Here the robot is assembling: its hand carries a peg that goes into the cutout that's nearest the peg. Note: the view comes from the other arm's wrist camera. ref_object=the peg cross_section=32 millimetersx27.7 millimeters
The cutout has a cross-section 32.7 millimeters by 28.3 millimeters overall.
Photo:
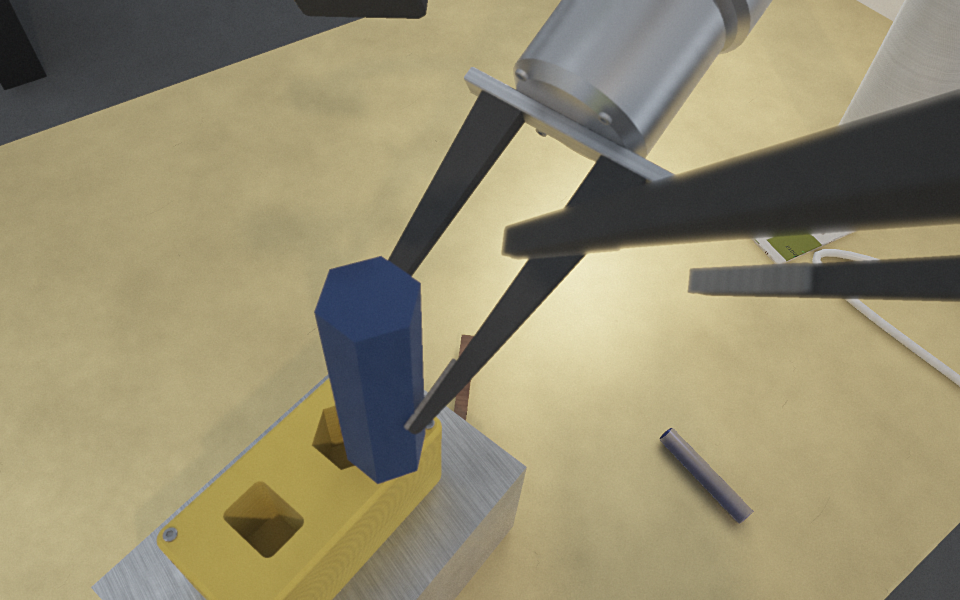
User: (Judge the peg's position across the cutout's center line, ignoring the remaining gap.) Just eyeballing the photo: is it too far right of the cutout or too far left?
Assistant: It's too far right.

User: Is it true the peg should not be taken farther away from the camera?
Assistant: No

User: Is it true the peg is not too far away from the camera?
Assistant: Yes
